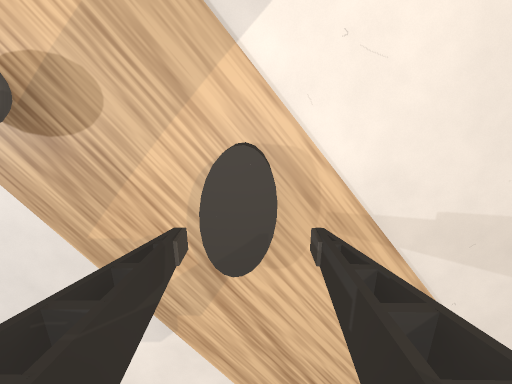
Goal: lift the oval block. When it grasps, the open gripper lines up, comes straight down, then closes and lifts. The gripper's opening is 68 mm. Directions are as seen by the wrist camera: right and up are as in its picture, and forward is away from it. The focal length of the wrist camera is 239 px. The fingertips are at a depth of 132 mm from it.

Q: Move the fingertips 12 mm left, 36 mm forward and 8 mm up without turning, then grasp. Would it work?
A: No.

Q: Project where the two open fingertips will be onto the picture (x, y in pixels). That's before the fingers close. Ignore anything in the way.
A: (184, 216) and (281, 216)

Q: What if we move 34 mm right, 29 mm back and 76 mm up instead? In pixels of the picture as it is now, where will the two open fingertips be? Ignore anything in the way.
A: (247, 77) and (404, 76)

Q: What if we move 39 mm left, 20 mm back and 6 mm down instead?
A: (93, 259) and (237, 259)
